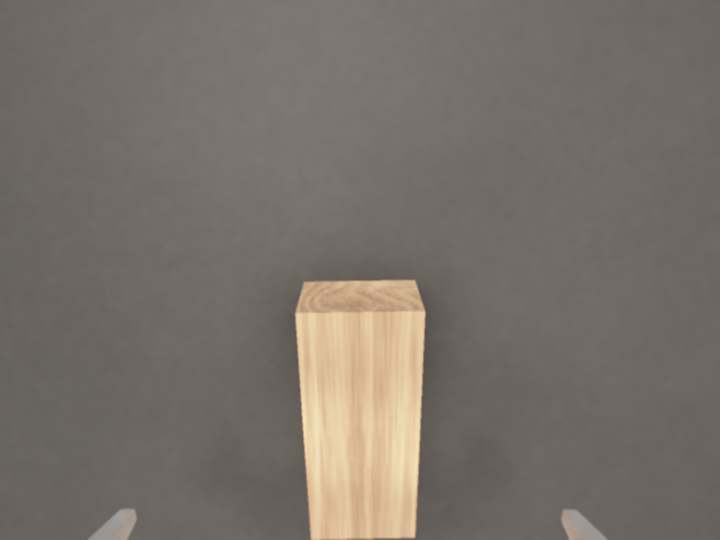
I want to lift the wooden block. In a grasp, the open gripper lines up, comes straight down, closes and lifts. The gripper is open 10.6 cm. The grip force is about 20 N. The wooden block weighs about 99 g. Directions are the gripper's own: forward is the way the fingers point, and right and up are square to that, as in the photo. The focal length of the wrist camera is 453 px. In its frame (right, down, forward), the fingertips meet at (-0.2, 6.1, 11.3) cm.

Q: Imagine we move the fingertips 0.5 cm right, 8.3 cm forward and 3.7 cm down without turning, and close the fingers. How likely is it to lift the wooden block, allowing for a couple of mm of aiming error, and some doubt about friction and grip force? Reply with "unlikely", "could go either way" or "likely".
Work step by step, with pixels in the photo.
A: Open fingertips: (244, 415) and (481, 417)
Their height above the table: 1.4 cm
Way in: clear.
The fingers overlap it by 1.6 cm from their tips.
Width at the pads: 4.6 cm
Once gripped, the pads press on it head-on.
Weight: about 99 g
Center of mass: (361, 414), 0.2 cm horizontally from the middle of where it's gripped
The pads can hold that.
Answer: likely

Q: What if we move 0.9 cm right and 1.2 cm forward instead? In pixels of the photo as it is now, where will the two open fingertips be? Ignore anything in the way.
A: (188, 474) and (574, 475)

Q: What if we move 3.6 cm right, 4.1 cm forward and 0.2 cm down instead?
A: (300, 412) and (613, 414)
